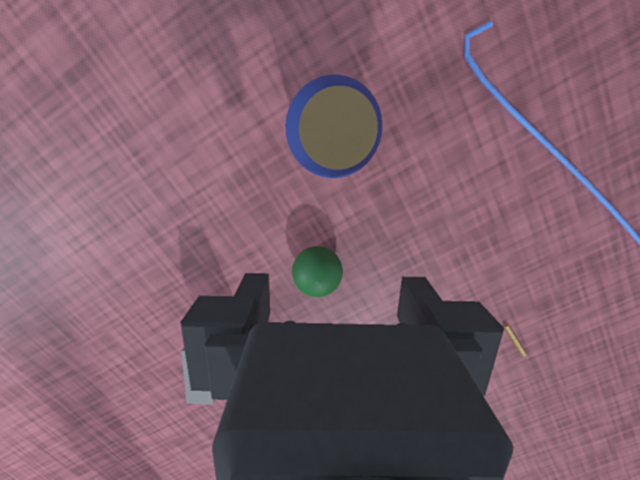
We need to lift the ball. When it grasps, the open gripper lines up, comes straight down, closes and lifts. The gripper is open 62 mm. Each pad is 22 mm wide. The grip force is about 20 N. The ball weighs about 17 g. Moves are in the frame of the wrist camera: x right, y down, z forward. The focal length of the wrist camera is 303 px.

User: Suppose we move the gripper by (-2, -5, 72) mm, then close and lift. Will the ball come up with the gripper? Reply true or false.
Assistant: true

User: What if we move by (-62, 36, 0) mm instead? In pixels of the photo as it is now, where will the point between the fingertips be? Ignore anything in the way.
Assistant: (205, 368)

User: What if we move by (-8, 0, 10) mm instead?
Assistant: (318, 291)

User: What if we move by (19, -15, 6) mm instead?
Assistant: (371, 261)

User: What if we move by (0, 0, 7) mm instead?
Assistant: (333, 291)
